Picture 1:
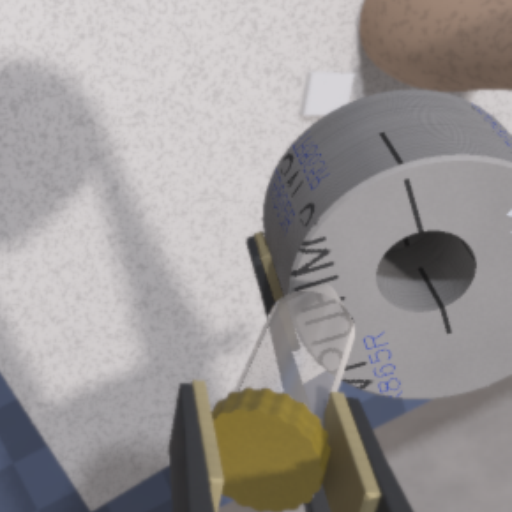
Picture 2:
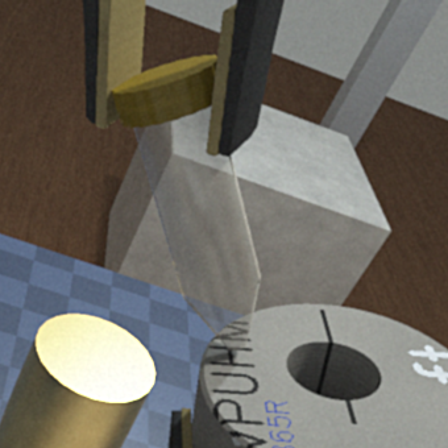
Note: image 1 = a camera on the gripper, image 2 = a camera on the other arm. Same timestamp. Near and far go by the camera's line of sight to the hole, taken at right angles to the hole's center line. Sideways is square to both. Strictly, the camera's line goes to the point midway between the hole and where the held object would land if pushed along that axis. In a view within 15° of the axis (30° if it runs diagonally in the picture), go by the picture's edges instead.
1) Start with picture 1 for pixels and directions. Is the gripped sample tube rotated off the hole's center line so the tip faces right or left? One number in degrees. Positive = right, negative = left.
18

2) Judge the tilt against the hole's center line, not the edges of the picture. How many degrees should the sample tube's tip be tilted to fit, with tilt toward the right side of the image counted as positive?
-18°

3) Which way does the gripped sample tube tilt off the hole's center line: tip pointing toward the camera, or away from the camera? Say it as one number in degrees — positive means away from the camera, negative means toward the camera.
12

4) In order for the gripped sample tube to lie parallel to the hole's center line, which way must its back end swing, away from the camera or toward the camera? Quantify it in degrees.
away, 12 deg

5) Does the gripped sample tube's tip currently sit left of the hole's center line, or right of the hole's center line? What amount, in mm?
left, 20 mm

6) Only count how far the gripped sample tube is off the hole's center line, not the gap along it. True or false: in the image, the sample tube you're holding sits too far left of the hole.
True
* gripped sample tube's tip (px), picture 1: (324,292)
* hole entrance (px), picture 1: (425,272)
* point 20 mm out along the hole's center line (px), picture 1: (455,325)
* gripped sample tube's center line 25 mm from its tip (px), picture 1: (301,353)
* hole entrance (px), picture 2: (333,369)
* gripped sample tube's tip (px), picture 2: (237,345)
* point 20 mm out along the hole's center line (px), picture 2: (353,292)
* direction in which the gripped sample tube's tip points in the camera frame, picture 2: [0.31, 0.86, 0.40]
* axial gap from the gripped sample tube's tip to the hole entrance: 2 mm
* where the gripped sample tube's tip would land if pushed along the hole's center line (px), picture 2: (236,353)
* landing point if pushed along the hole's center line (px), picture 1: (322,287)
